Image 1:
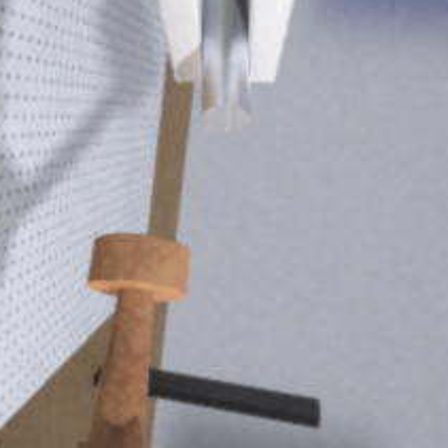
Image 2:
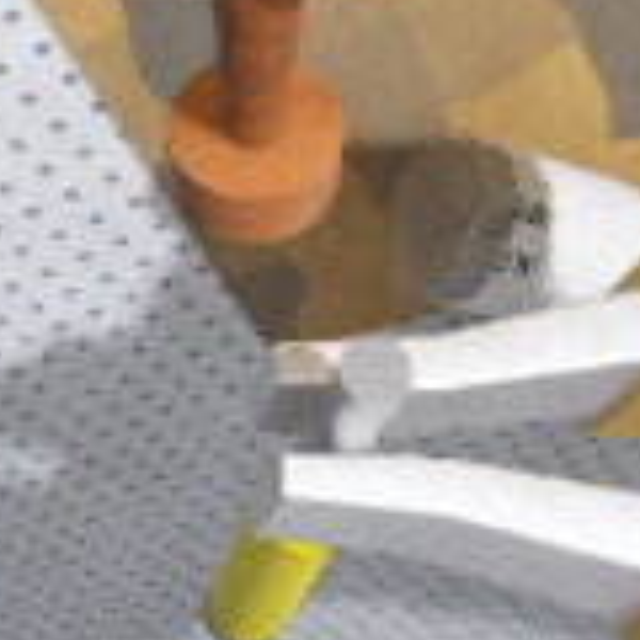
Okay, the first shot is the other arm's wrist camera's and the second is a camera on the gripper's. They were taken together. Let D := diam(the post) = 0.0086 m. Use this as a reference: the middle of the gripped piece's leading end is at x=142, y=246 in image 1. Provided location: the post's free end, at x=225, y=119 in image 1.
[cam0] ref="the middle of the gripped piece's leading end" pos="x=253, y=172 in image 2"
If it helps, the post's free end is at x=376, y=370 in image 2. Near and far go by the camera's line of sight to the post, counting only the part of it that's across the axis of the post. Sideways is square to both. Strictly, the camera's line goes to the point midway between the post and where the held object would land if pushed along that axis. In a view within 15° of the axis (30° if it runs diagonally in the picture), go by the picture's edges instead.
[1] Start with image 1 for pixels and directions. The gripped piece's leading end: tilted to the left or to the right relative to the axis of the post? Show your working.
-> Leading end at x=142, y=246
30 mm back along its center line: x=118, y=421
If it were straight, that would be at x=131, y=420
The difference has a component of 14.5 px to the left
At about 6.19 px/mm, that's 14.5 / 6.19 = 2.3 mm
Its rear end leans asin(2.3 / 30) = 4° that way, so its leading end points to the right
So: right
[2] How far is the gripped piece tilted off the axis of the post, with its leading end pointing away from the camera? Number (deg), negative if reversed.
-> -7
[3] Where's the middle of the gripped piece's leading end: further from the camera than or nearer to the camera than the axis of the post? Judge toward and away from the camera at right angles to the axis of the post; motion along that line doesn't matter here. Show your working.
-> Image 1: leading end at x=142, y=246, post at x=225, y=119
Image 2: leading end at x=253, y=172, post at x=376, y=370
Let g be the gap along the axis, d the offset away from image 1's camera, and s the offset to the right in image 1
s ≈ -13.8 mm
In image 1 it looks 23.1 mm out along the axis: 0.83 g + 0.56 d + 0.05 s = 23.1
In image 2 it looks -21.1 mm across the axis (right is positive): -0.9 d + 0.45 s = -21.1
Solving: g = 17.5 mm, d = 16.5 mm
So: further
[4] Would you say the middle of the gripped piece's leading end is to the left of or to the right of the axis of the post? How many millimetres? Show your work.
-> Leading end at x=142, y=246, post at x=225, y=119
Gap along the axis ≈ 17.3 mm
Pushed straight on, it lands at x=148, y=164
Its miss has a component of 74.6 px to the left
Scale that way ≈ 5.42 px/mm
Offset = 74.6 / 5.42 = 13.8 mm
So: 13.8 mm left
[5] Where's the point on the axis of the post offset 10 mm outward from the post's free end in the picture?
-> x=225, y=170
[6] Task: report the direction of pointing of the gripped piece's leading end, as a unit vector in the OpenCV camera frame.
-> [0.09, -0.93, 0.34]
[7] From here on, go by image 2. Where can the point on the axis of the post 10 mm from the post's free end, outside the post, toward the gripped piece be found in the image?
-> x=396, y=334
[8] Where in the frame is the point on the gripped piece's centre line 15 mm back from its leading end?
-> x=255, y=82
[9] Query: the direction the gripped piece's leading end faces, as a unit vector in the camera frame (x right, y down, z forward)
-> [0.01, 0.52, 0.86]
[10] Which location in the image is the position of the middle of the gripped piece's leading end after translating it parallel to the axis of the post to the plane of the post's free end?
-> x=232, y=247
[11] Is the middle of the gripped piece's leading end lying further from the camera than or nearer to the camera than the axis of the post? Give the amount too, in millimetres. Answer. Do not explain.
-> 7.7 mm further
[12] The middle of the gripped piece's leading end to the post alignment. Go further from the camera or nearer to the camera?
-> nearer
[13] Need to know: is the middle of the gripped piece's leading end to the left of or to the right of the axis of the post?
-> left
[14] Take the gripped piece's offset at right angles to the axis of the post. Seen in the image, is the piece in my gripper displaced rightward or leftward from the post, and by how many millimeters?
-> Leftward, 20.2 mm
